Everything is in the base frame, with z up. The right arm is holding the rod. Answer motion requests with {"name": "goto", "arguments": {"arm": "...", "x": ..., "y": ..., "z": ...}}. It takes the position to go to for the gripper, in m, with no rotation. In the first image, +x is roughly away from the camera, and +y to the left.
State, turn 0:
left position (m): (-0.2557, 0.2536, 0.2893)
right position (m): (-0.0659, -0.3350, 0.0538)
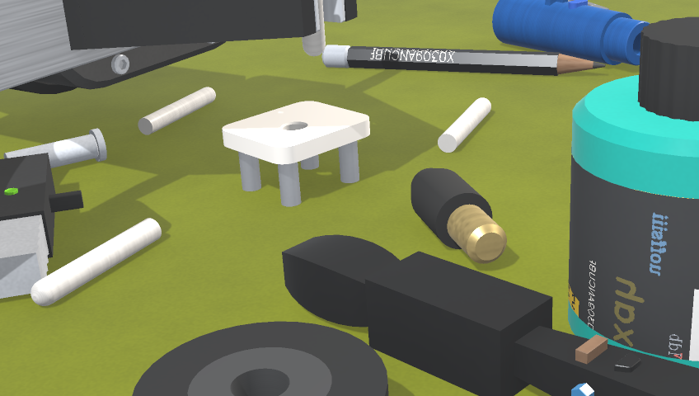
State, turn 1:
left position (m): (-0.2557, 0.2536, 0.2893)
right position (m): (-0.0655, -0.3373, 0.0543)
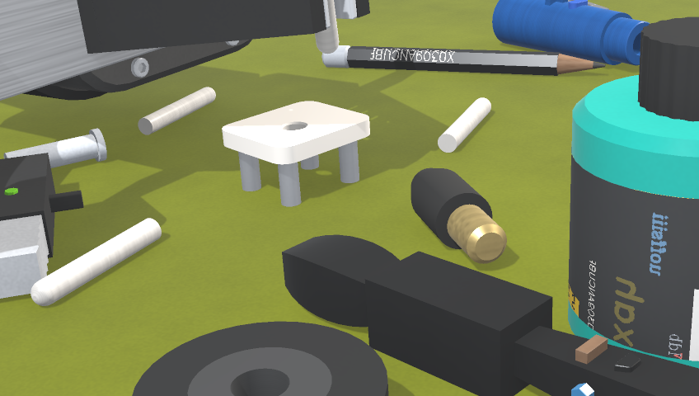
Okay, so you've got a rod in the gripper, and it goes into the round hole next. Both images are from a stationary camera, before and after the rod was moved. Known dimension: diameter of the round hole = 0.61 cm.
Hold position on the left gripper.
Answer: {"name": "goto", "arguments": {"arm": "left", "x": -0.2557, "y": 0.2536, "z": 0.2893}}
